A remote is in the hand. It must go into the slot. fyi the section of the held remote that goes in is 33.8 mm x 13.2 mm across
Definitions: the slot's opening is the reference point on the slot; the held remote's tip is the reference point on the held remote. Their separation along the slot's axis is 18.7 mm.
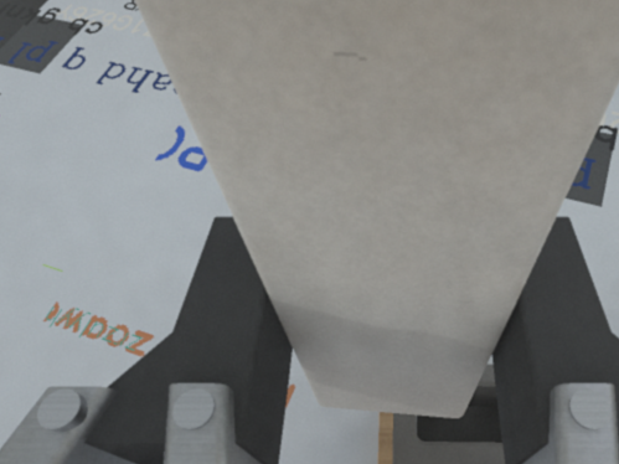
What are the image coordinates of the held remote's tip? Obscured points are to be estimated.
[391, 385]
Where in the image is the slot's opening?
[482, 412]
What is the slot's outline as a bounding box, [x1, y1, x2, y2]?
[415, 384, 553, 442]
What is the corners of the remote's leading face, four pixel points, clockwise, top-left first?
[329, 359], [458, 369], [458, 414], [322, 402]
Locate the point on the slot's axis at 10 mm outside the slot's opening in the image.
[486, 405]
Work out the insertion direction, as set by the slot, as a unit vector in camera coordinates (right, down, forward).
[0.06, 0.45, 0.89]
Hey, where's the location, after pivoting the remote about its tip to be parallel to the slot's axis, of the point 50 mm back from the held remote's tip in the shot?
[370, 303]
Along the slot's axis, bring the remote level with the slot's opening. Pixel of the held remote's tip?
[396, 402]
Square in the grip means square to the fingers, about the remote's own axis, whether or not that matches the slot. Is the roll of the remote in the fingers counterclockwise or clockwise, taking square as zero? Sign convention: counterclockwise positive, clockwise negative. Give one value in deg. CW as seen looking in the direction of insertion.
-5
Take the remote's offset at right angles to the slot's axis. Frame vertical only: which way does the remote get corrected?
Toward the bottom
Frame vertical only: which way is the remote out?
Toward the top
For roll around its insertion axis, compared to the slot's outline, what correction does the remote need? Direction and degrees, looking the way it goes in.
Counterclockwise 3°
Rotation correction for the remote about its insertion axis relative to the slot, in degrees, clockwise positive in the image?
-3
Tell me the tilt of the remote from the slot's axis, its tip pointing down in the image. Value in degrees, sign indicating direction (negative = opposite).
5
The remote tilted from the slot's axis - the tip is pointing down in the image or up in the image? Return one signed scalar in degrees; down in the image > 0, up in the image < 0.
5
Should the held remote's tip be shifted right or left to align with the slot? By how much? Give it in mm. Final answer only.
Right, 22.7 mm
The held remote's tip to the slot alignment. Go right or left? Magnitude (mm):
Right, 22.7 mm
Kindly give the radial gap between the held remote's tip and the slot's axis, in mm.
22.9 mm
